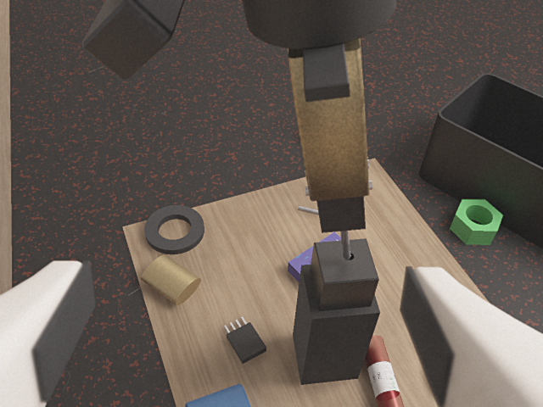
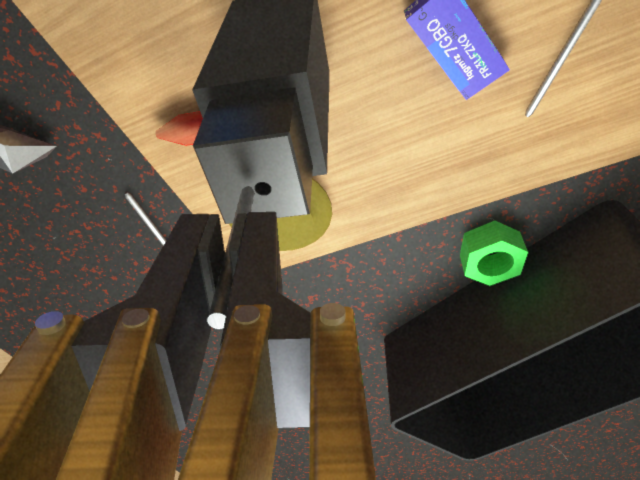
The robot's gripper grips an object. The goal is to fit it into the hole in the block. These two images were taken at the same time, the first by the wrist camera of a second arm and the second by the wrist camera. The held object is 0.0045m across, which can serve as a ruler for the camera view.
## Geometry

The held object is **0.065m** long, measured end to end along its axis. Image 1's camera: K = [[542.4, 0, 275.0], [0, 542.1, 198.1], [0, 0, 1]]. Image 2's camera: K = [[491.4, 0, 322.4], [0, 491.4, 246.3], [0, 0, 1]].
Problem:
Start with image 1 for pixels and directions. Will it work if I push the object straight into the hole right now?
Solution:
No. Tilt the object's rear end 11.8° to the right, pivoting on its leading end. Move the object 1.0 mm to the right and 4.6 mm away from the viewer. Then slide it straight in.
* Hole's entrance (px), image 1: (349, 256)
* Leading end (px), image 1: (347, 258)
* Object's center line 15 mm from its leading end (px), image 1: (345, 242)
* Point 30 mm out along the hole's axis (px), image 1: (356, 224)
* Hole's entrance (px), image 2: (263, 188)
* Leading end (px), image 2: (248, 189)
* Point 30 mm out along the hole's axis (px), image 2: (252, 251)
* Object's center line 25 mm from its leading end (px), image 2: (239, 227)
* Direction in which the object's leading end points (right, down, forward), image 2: [-0.02, -0.54, 0.84]
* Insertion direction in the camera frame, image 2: [0.02, -0.70, 0.72]
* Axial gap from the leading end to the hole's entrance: 3.1 mm
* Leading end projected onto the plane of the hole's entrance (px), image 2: (249, 184)
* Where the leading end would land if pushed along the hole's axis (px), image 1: (346, 261)
